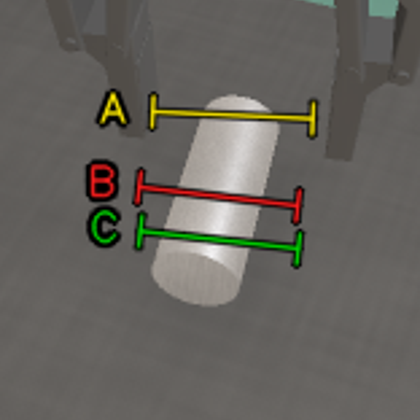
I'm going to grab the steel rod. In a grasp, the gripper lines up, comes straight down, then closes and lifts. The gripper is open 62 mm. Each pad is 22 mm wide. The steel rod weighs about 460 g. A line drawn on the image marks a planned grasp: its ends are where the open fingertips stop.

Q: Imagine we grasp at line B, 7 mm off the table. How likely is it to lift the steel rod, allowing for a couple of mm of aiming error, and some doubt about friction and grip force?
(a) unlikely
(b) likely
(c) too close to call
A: b
